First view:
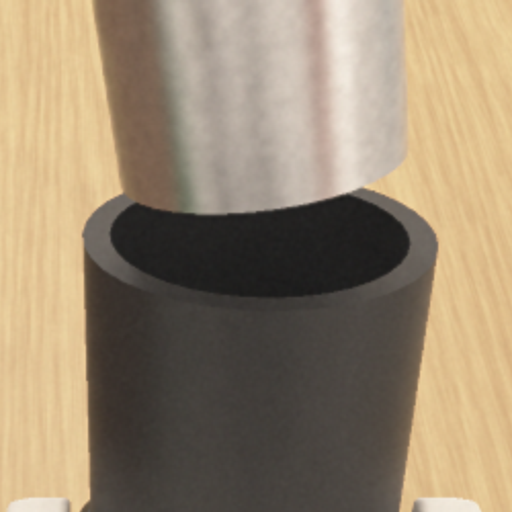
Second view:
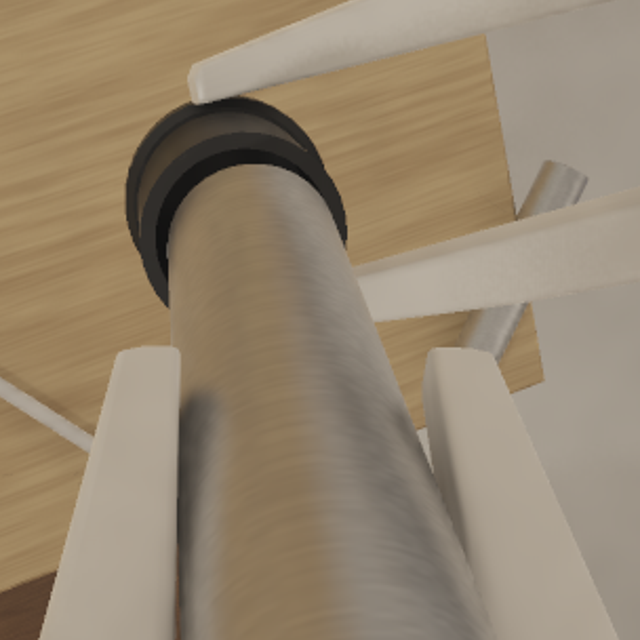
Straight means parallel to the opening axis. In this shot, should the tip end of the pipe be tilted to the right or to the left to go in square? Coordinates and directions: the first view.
It should be tilted to the left.
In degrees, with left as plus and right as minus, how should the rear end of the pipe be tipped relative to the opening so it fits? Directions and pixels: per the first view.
-8.6°
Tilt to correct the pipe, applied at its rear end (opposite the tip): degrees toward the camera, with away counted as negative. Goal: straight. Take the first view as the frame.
2.1°
